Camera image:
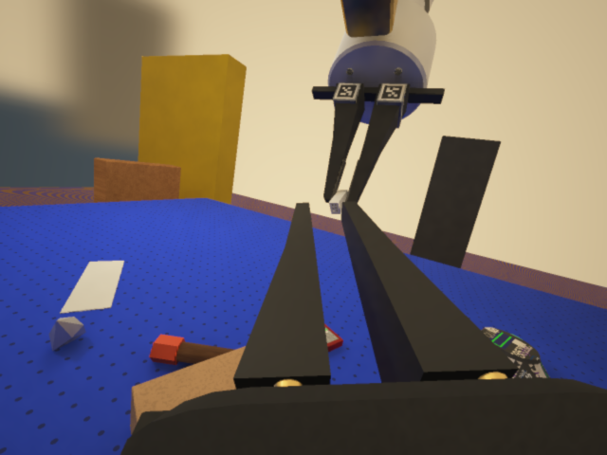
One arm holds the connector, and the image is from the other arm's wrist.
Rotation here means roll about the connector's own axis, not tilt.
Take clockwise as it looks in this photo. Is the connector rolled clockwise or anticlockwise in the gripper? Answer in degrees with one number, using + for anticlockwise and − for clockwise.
14
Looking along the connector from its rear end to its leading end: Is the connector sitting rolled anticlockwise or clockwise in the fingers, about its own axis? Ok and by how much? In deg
clockwise, 14 degrees
